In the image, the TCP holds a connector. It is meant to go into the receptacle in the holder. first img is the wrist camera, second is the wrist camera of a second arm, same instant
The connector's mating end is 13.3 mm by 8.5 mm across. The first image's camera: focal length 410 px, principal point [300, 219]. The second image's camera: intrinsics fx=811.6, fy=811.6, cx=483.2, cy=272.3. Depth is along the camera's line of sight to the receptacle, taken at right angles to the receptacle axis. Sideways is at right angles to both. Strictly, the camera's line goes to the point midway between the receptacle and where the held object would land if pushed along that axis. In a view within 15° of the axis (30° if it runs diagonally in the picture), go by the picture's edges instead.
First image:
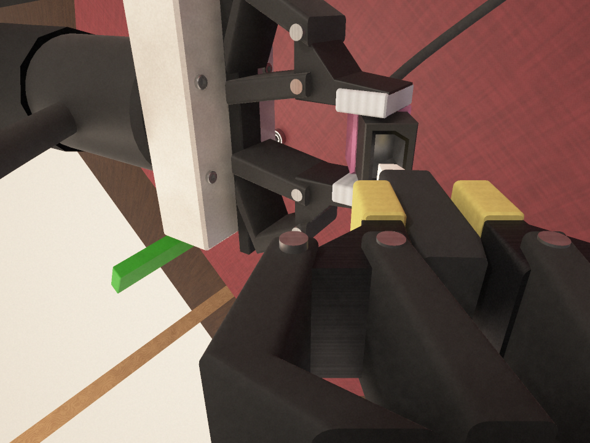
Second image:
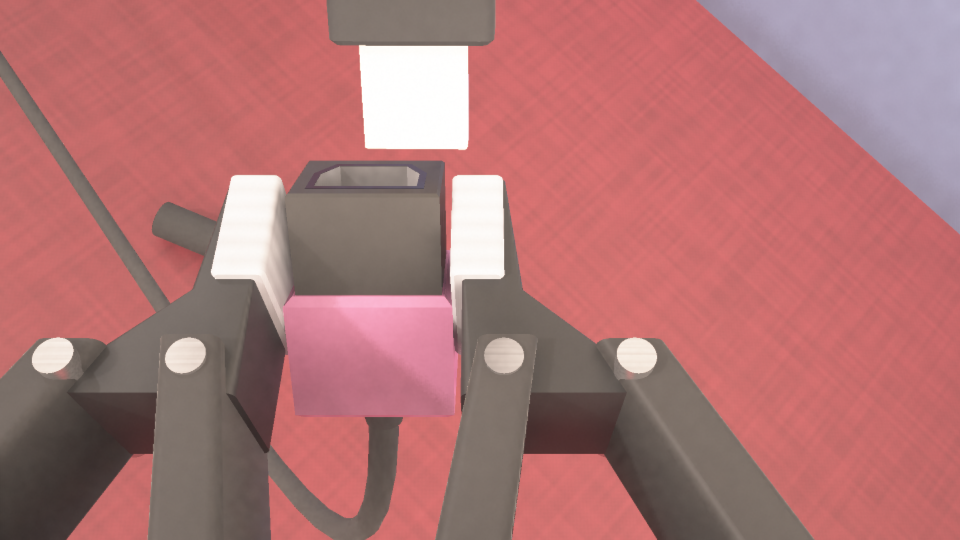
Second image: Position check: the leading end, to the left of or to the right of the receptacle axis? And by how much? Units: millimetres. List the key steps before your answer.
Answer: Leading end at [419, 140], receptacle at [369, 176]
Gap along the axis ≈ 4.9 mm
Pushed straight in, it lands at [420, 175]
Its miss has a component of 51.2 px right
Scale that way ≈ 7.31 px/mm
Offset = 51.2 / 7.31 = 7.0 mm
Final answer: Right, 7.0 mm
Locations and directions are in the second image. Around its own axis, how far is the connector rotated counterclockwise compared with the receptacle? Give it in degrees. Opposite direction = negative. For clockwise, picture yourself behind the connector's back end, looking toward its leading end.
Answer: -1
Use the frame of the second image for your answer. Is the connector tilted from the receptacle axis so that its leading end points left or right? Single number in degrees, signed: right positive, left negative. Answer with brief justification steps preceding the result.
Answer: Leading end at [419, 140]
10 mm back along its center line: [416, 65]
If it were straight, that would be at [416, 65]
The difference has a component of 0.0 px left
At about 7.71 px/mm, that's 0.0 / 7.71 = 0.0 mm
Its back end leans asin(0.0 / 10) = 0° that way
Final answer: 0
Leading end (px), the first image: [390, 185]
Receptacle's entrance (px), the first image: [388, 156]
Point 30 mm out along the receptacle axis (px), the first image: [413, 199]
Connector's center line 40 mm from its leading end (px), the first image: [427, 260]
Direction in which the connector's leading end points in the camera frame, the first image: [0.00, -0.46, 0.89]
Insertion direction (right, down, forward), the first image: [0.00, -0.46, 0.89]
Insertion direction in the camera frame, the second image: [0.00, 0.91, 0.42]
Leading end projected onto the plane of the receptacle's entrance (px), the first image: [387, 178]
